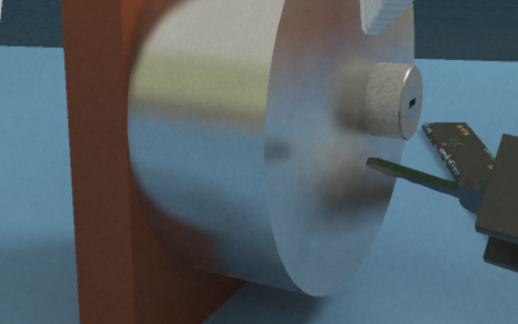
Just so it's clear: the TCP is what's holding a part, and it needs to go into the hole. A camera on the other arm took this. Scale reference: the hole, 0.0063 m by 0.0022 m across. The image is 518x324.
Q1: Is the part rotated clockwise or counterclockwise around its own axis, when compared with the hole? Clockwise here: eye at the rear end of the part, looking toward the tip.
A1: clockwise

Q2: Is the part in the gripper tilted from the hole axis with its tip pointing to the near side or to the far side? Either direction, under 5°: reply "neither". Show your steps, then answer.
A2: Tip at (367, 161)
30 mm back along its center line: (480, 198)
If it were straight, that would be at (483, 179)
The difference has a component of 1.3 px to the far side
At about 0.87 px/mm, that's 1.3 / 0.87 = 1.5 mm
Its rear end leans asin(1.5 / 30) = 3° that way, so its tip points to the near side
=> neither

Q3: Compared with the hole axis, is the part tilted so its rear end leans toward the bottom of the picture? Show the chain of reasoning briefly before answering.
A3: Tip at (367, 161)
30 mm back along its center line: (480, 198)
If it were straight, that would be at (483, 179)
The difference has a component of 19.5 px toward the bottom of the picture
At about 4.07 px/mm, that's 19.5 / 4.07 = 4.8 mm
Its rear end leans asin(4.8 / 30) = 9° that way, so its tip points toward the top of the picture
=> yes

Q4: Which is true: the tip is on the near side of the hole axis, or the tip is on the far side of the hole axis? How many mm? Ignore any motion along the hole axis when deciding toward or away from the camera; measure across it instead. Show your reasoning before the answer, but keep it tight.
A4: Tip at (367, 161), hole at (412, 103)
Gap along the axis ≈ 0.4 mm
Pushed straight in, it lands at (366, 161)
Its miss has a component of 38.2 px to the near side
Scale that way ≈ 1.1 px/mm
Offset = 38.2 / 1.1 = 34.7 mm
=> 34.7 mm to the near side
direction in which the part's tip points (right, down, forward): [-0.86, -0.25, 0.44]
